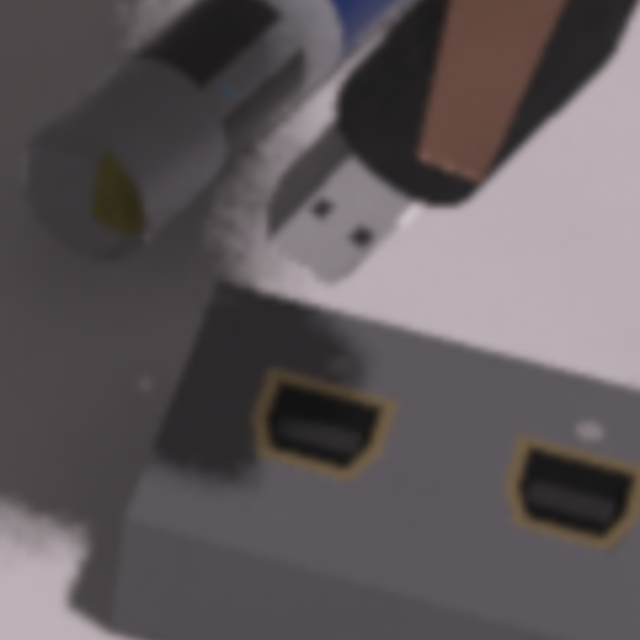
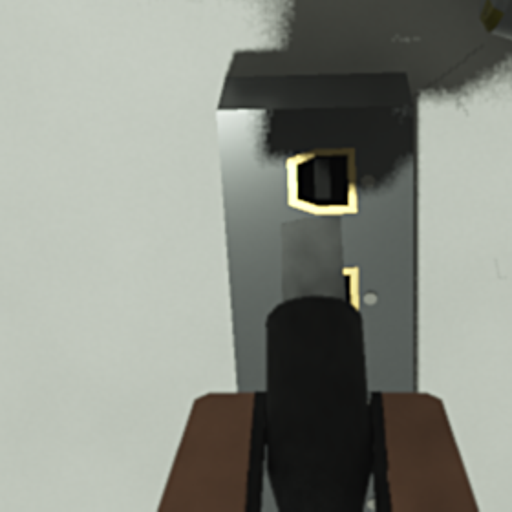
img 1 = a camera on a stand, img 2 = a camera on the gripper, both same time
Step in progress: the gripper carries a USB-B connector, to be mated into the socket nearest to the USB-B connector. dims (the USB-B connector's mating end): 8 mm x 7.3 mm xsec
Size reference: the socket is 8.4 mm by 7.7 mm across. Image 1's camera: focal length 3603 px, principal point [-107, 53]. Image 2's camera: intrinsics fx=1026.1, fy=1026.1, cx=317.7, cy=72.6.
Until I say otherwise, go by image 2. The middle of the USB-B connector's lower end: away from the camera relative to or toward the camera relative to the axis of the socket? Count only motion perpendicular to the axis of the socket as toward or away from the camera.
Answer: Toward

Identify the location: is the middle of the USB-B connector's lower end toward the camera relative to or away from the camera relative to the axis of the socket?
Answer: Toward

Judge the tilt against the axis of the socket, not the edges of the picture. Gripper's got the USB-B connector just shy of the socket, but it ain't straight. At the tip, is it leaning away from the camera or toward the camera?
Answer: Toward

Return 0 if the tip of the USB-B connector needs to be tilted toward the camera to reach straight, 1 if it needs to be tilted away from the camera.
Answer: 1

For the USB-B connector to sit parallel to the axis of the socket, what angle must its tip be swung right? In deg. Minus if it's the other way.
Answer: 3

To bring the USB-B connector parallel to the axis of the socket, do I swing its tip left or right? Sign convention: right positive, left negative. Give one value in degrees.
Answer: 3
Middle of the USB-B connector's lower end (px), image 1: [310, 236]
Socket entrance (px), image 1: [319, 426]
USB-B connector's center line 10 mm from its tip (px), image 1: [387, 158]
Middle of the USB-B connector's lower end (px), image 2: [310, 234]
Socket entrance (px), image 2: [322, 181]
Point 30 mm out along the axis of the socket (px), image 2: [322, 297]
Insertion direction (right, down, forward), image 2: [0.00, -0.35, 0.93]
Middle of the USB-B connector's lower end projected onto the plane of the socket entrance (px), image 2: [311, 163]
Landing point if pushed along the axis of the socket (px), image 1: [279, 429]
